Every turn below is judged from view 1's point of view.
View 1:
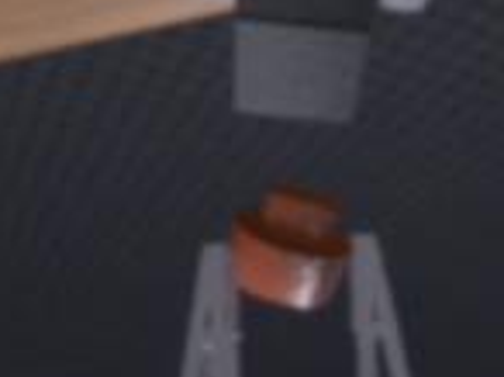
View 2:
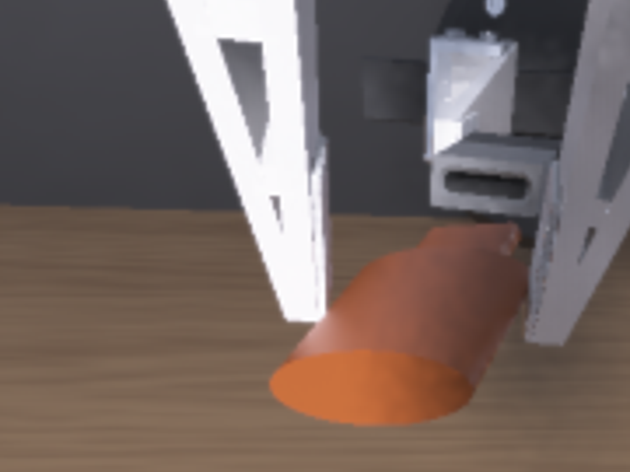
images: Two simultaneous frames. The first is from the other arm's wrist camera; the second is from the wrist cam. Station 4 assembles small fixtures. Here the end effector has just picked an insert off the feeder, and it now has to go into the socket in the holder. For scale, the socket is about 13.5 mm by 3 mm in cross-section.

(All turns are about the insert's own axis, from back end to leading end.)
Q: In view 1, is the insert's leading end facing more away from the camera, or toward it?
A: toward
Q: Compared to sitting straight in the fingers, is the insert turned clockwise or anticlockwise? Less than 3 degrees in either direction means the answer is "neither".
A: clockwise
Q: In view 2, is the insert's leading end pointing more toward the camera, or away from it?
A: away
